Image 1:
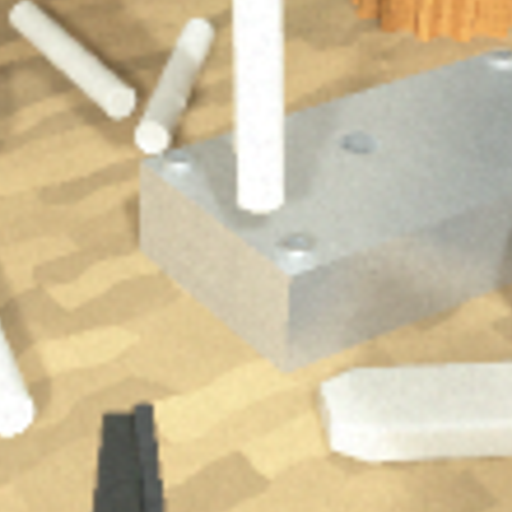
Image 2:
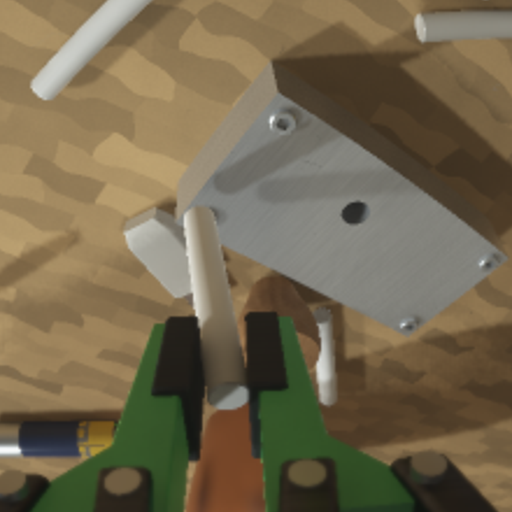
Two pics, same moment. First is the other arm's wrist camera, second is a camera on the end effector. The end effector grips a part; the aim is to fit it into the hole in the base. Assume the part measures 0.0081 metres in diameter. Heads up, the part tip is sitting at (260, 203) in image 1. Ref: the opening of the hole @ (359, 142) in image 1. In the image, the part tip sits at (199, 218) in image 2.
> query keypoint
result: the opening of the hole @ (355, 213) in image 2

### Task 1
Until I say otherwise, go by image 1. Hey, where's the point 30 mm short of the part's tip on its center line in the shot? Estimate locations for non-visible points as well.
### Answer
(258, 36)

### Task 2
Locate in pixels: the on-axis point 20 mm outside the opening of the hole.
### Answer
(367, 50)

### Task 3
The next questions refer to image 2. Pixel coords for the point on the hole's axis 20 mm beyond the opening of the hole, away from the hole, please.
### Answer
(370, 261)

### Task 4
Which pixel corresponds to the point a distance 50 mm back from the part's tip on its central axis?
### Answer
(223, 360)

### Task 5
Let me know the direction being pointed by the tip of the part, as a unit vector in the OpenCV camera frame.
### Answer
[-0.17, -0.73, 0.66]

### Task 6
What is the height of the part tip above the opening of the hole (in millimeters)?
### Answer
8.6 mm

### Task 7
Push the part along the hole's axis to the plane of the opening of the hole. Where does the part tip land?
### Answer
(199, 198)

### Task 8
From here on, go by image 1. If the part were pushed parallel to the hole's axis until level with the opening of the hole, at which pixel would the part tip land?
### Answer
(258, 245)

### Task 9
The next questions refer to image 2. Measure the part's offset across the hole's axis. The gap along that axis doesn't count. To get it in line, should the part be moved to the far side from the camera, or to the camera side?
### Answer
To the far side from the camera, 13.1 mm.

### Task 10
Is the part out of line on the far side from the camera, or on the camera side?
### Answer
On the camera side, 13.1 mm.

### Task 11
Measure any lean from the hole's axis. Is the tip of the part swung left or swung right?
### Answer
It's swung left.

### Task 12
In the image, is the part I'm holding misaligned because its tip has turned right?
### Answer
No

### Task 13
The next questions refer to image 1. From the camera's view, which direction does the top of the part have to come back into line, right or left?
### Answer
Right

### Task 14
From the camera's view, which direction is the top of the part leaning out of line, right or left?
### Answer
Left
